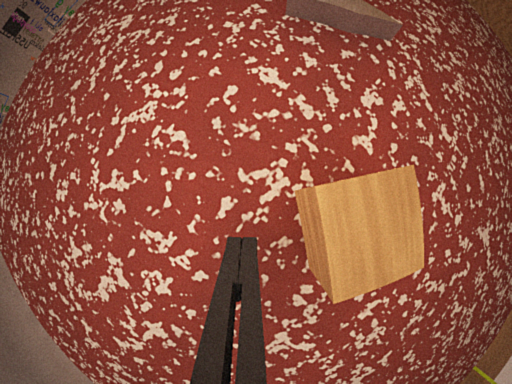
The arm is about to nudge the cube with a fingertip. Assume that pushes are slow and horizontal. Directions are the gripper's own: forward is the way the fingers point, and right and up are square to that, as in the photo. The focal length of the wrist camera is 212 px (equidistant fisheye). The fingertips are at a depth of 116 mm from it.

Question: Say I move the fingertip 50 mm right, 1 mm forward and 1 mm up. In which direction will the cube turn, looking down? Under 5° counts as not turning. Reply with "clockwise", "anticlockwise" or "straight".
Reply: anticlockwise

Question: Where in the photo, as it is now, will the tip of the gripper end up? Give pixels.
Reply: (330, 244)

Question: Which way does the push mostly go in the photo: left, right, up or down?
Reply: right

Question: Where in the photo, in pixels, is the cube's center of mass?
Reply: (356, 226)
